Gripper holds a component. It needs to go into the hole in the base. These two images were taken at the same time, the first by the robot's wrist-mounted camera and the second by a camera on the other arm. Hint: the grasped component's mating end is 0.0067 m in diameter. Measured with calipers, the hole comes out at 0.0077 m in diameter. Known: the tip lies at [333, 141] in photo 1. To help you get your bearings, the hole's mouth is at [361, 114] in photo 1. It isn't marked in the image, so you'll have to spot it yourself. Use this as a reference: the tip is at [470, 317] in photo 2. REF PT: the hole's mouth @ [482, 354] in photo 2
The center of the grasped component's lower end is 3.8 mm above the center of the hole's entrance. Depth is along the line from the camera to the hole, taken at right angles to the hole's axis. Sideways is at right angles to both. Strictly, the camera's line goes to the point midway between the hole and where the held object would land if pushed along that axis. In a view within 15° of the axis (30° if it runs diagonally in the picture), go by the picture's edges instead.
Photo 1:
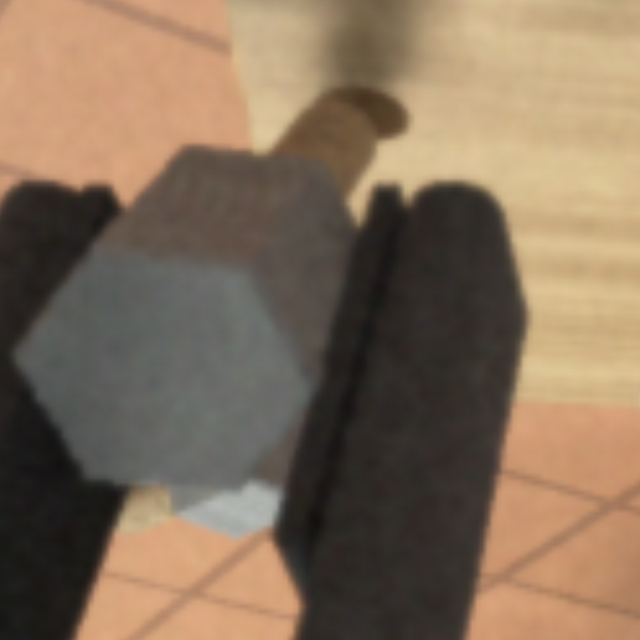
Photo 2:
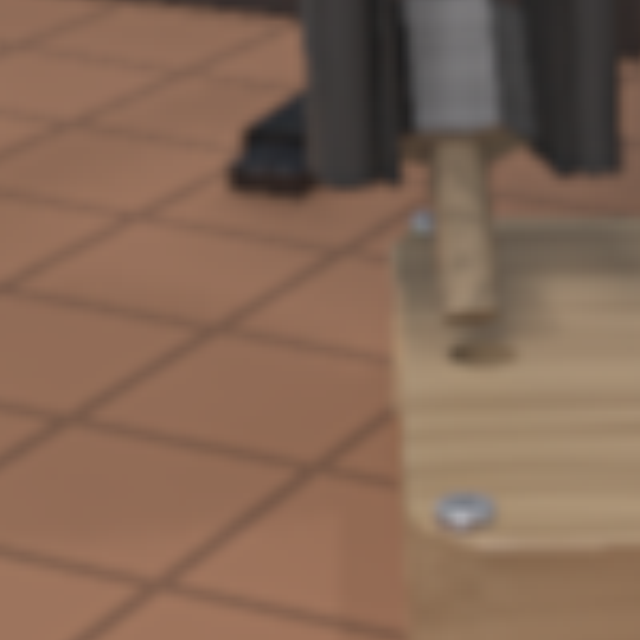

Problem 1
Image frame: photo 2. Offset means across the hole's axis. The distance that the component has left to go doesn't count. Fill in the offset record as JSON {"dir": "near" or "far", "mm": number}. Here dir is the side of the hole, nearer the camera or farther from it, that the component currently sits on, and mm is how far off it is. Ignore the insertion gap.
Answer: {"dir": "far", "mm": 1.7}

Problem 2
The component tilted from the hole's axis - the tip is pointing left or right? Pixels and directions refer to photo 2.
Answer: Right

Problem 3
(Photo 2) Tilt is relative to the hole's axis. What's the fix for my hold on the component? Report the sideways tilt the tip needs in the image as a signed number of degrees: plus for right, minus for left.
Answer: -4°

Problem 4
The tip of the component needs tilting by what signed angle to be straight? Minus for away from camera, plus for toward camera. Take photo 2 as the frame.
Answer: -33°

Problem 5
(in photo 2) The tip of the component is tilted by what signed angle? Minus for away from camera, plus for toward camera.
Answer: +33°

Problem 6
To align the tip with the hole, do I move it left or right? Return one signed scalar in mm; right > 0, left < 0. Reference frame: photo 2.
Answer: 1.3

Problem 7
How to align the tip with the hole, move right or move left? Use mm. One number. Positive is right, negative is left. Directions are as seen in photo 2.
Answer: 1.3
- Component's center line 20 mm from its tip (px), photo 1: [250, 256]
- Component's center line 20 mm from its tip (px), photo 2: [456, 145]
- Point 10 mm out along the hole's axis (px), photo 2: [482, 271]
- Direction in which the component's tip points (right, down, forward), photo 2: [0.11, 0.98, -0.15]
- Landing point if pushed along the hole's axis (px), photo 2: [471, 349]
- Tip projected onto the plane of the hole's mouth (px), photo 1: [344, 100]
